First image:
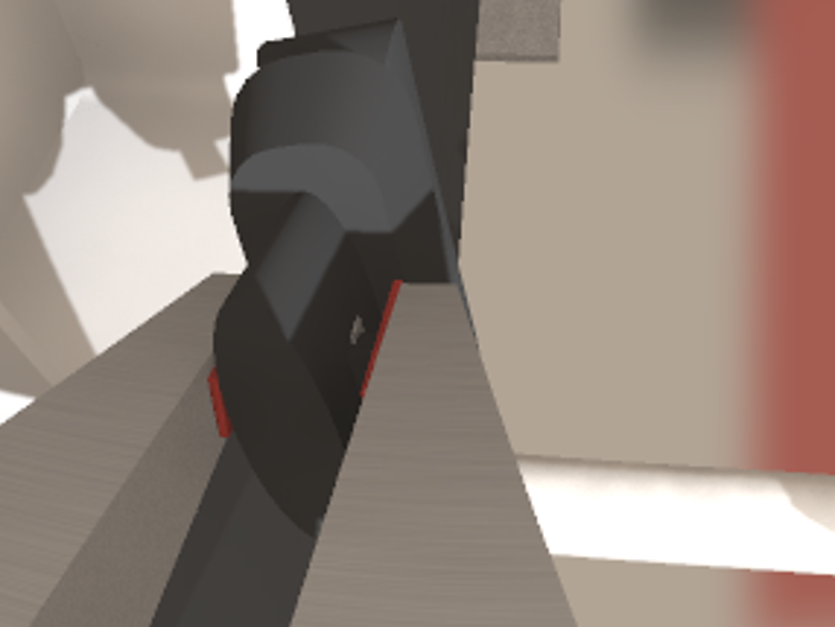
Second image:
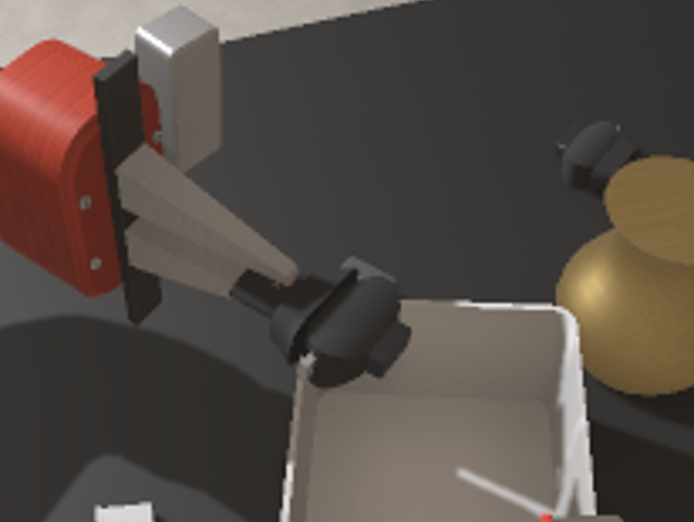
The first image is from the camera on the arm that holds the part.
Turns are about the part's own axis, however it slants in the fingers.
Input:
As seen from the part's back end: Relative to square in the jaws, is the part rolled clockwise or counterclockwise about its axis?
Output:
Counterclockwise
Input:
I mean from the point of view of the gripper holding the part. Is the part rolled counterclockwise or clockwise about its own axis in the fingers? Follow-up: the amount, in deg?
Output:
11° counterclockwise
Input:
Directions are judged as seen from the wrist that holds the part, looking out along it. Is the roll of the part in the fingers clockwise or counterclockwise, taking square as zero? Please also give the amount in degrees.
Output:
11° counterclockwise
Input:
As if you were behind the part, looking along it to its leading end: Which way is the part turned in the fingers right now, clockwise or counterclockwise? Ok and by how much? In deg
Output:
11° counterclockwise
